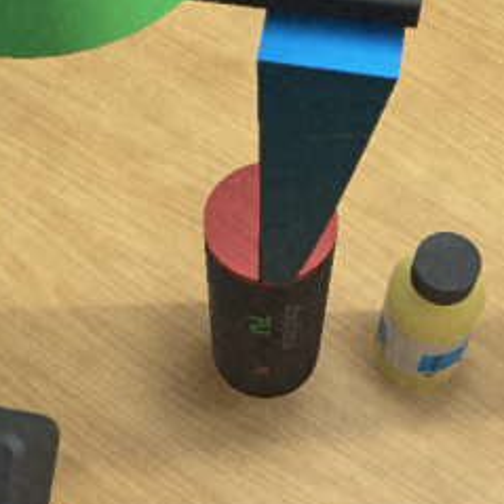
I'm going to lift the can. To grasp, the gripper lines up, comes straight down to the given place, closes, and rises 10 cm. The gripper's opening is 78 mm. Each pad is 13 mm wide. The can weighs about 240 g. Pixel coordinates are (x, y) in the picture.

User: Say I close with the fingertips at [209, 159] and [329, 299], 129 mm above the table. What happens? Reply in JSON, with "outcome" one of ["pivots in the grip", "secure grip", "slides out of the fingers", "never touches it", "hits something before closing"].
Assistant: {"outcome": "secure grip"}
